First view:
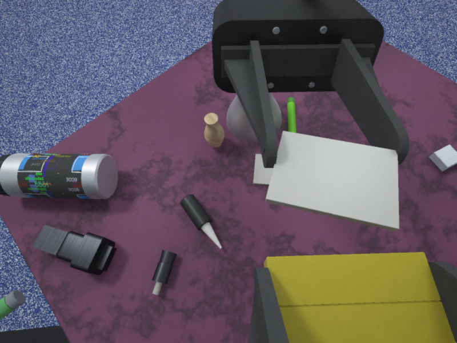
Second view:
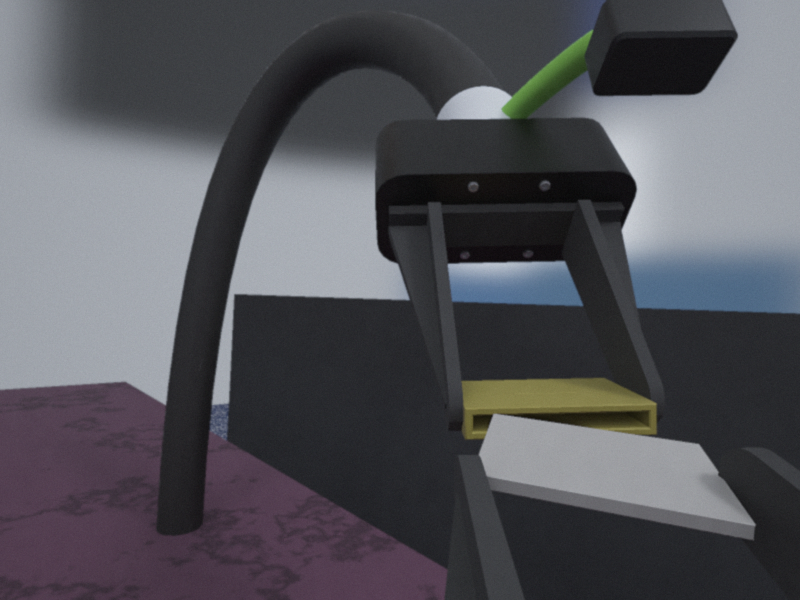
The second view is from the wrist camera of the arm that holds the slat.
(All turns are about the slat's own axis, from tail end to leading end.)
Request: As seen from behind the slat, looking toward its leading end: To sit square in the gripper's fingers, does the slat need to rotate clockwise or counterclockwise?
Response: Counterclockwise
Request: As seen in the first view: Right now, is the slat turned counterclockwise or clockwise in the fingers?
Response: Counterclockwise
